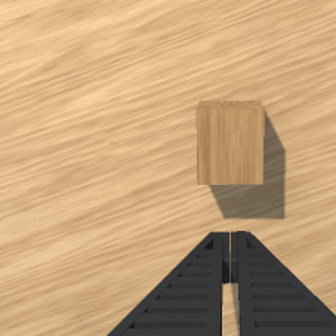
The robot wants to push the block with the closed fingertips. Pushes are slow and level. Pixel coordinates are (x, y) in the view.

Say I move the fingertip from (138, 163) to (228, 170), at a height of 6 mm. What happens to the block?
It slides, and turns counterclockwise by about 50° (seen from above).
